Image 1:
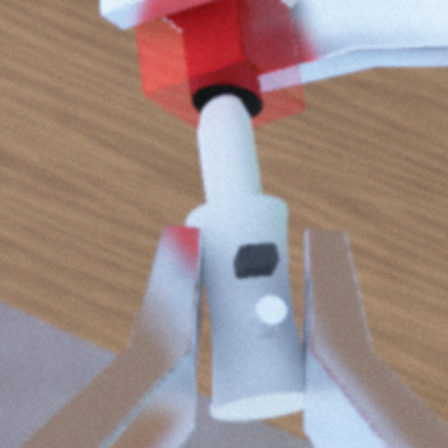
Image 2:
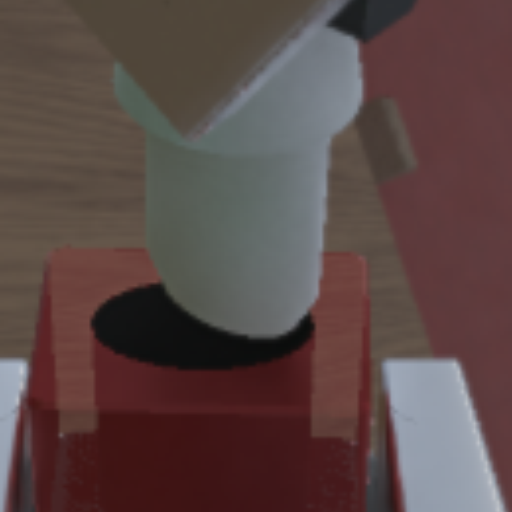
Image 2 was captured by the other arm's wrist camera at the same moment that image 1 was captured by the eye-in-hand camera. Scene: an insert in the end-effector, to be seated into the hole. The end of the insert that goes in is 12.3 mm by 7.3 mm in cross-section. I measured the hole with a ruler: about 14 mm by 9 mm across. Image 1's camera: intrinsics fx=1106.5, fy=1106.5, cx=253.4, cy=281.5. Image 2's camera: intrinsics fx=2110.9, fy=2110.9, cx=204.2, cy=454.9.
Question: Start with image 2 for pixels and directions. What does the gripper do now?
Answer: Turn the insert 37° counterclockwise, as seen from its back end. Move the insert 1.7 mm left. Then slide it straight in.
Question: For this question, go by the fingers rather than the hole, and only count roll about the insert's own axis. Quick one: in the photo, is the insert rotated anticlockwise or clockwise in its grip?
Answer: It's rotated clockwise in its grip.
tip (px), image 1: [221, 112]
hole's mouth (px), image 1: [227, 103]
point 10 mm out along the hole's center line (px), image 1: [237, 168]
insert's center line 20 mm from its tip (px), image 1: [241, 245]
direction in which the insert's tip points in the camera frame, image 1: [-0.14, -0.94, 0.31]
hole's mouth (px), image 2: [202, 323]
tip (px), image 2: [229, 297]
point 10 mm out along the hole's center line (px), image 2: [202, 193]
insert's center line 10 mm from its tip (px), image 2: [234, 165]
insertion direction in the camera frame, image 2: [0.00, 0.73, 0.68]
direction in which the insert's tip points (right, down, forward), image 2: [-0.02, 0.72, 0.69]
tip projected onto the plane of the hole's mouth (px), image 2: [229, 320]
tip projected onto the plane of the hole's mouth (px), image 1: [220, 100]
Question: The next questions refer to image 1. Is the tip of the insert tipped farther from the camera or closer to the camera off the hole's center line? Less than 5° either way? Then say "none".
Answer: none
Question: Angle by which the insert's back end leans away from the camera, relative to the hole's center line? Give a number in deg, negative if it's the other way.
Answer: -2
